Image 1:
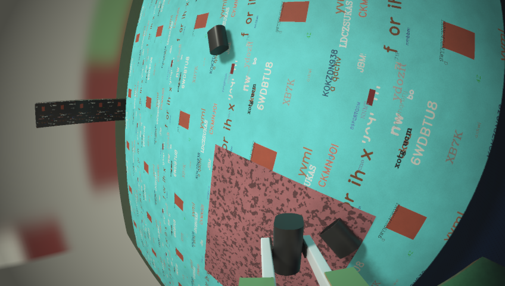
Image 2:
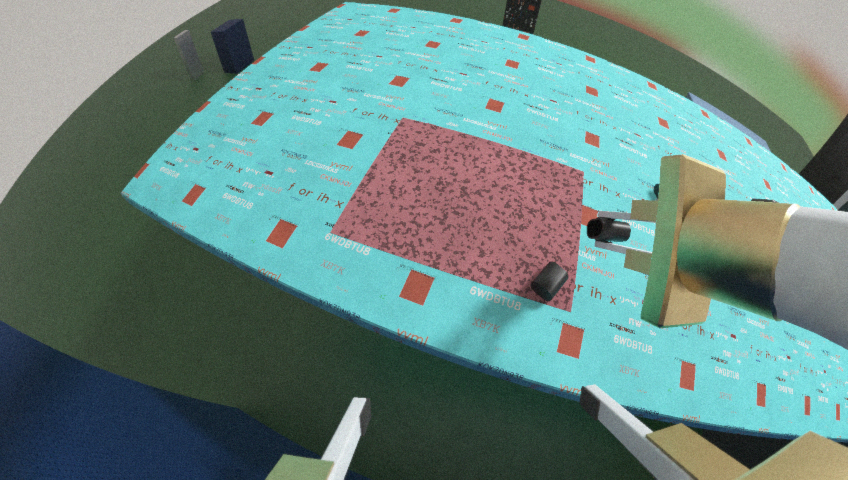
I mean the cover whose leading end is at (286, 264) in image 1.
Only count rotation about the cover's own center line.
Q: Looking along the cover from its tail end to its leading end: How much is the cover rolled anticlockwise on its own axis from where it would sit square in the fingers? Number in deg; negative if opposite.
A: -9.9

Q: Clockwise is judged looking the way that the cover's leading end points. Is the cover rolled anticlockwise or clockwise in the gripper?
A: clockwise

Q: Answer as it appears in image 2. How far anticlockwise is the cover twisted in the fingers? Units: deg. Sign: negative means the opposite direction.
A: 9.9
